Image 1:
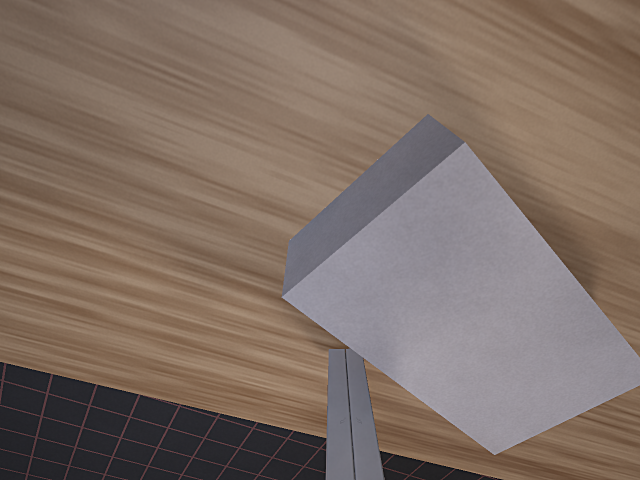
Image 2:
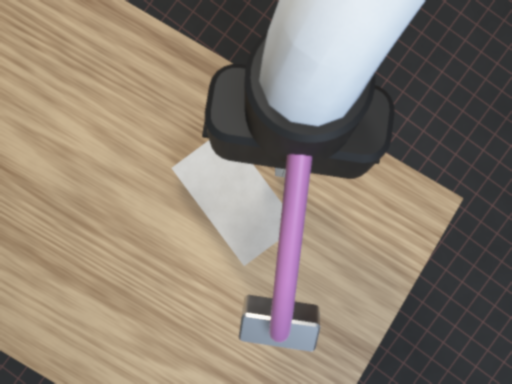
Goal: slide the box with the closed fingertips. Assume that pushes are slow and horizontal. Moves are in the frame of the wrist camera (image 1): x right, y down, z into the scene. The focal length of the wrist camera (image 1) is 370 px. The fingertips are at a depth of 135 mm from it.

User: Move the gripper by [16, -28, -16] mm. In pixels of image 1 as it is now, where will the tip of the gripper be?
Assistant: [398, 291]

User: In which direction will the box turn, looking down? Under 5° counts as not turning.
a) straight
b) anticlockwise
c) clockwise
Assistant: c
